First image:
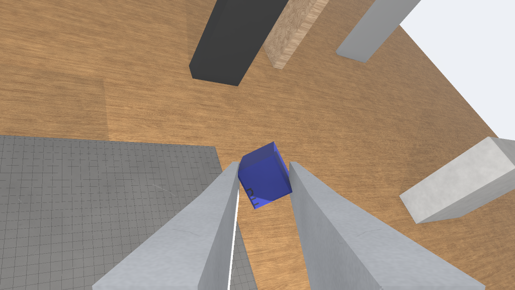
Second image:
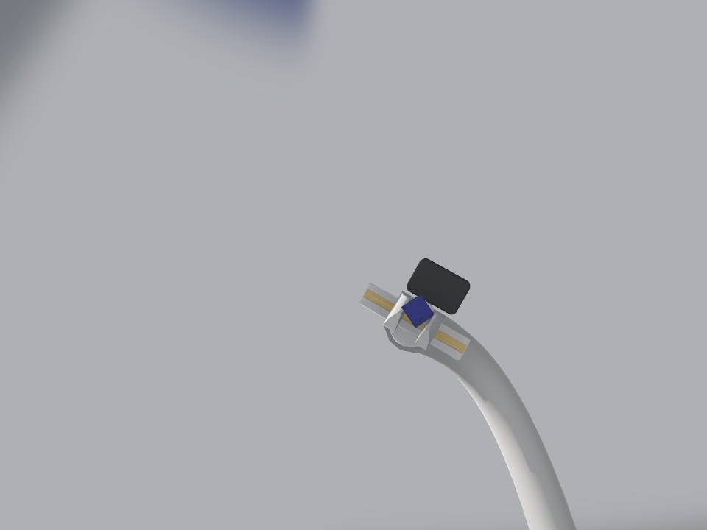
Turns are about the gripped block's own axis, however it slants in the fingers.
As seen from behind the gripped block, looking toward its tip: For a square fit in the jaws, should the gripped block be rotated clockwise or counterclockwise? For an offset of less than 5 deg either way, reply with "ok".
clockwise
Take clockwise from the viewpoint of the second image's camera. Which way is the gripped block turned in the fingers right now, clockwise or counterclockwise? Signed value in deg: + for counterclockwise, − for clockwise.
-26.5
